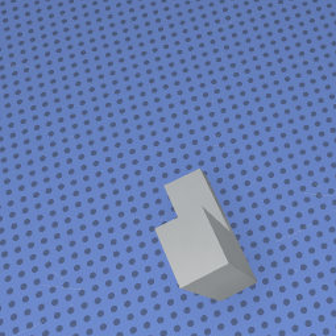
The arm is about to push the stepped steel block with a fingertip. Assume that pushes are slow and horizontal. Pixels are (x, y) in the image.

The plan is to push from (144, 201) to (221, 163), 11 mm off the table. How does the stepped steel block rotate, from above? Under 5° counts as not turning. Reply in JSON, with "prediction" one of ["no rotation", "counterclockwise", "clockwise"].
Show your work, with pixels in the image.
In the image, it goes mostly right.
The center of mass is at (209, 247). Projected to the push's height, it's at (218, 253).
The push's line passes above the center of mass.
Pushing right, above the center of mass, turns it clockwise.
Answer: {"prediction": "clockwise"}
